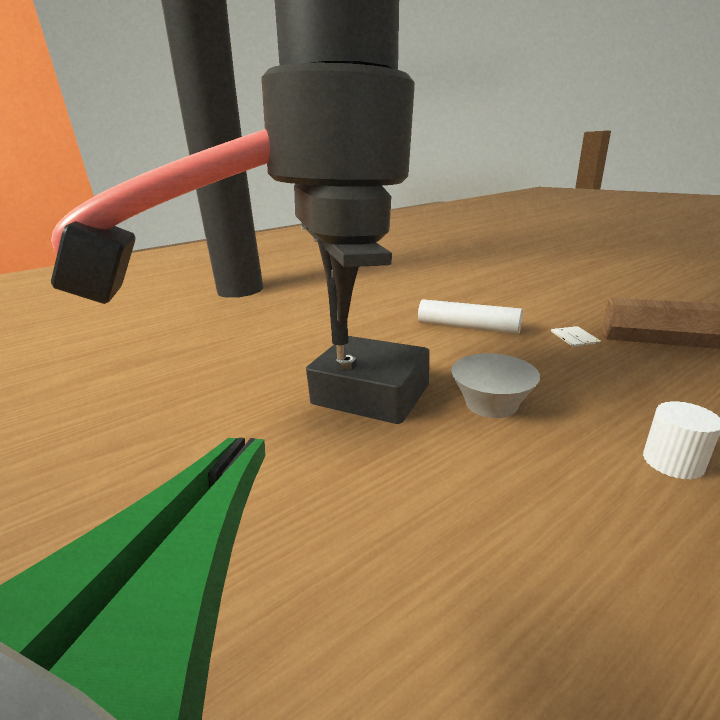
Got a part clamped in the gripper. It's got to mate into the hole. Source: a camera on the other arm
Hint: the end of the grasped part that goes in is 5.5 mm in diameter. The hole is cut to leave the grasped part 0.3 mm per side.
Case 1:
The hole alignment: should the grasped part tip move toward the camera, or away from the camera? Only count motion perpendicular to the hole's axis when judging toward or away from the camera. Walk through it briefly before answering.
Tip at (341,359), hole at (345,358)
Gap along the axis ≈ 2.0 mm
Pushed straight in, it lands at (341,362)
Its miss has a component of 3.1 px toward the camera
Scale that way ≈ 0.72 px/mm
Offset = 3.1 / 0.72 = 4.3 mm
=> away
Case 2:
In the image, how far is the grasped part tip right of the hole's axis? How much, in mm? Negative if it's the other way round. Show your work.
Tip at (341,359), hole at (345,358)
Gap along the axis ≈ 2.0 mm
Pushed straight in, it lands at (341,362)
Its miss has a component of 4.4 px left
Scale that way ≈ 1.6 px/mm
Offset = 4.4 / 1.6 = 2.8 mm
=> -2.8
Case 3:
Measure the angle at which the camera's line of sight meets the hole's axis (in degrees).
64°
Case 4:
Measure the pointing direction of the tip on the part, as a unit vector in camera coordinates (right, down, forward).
[0.05, 0.93, 0.38]
